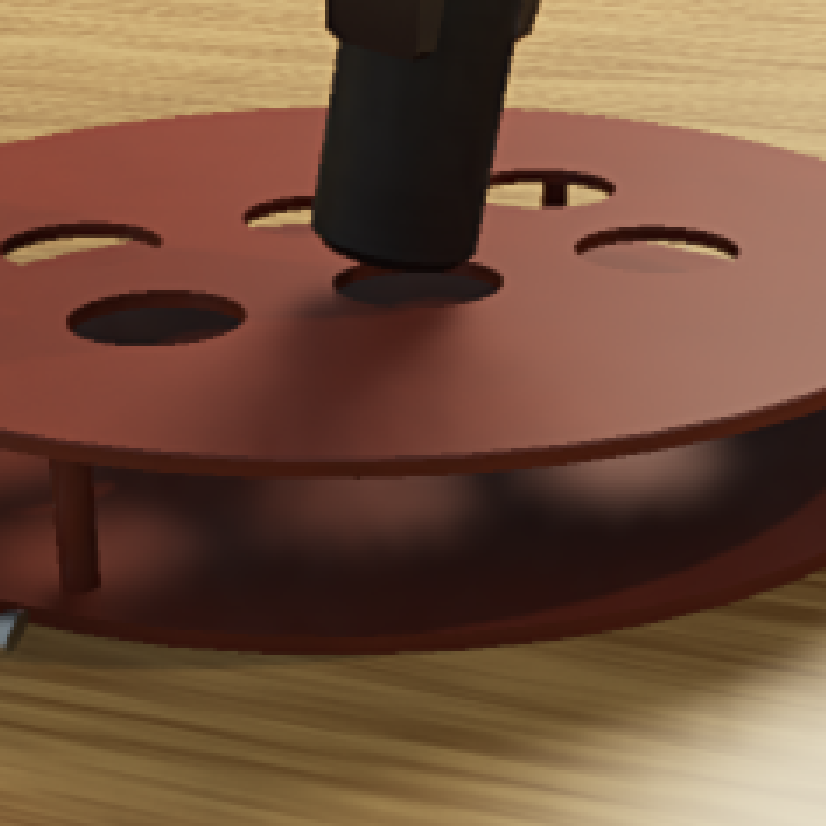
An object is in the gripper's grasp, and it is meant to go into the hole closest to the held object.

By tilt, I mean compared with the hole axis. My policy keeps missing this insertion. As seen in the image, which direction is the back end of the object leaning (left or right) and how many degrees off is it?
Right, 10 degrees

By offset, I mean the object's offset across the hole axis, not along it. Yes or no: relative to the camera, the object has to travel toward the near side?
No
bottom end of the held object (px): (391, 250)
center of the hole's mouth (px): (418, 281)
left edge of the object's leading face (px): (322, 239)
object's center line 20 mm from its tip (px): (415, 106)
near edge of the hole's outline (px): (419, 308)
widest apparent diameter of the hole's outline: 172 px
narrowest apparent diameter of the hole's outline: 51 px
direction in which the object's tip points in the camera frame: [-0.17, 0.89, 0.42]
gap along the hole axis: 5.5 mm
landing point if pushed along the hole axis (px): (392, 289)
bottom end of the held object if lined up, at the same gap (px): (418, 243)
